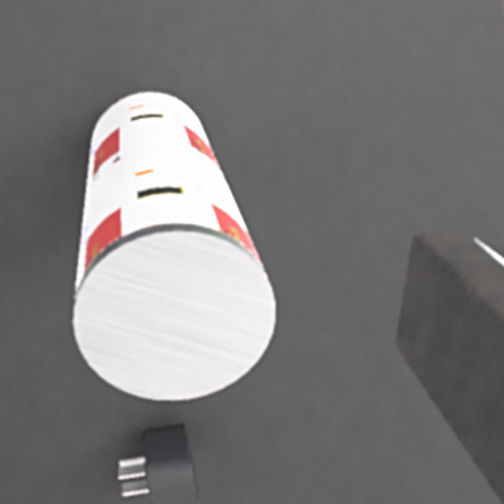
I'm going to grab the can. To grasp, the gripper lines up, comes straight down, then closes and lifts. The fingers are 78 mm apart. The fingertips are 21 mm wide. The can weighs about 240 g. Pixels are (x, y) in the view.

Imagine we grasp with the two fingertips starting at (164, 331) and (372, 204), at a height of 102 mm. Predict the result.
A finger hits the can on the way in.
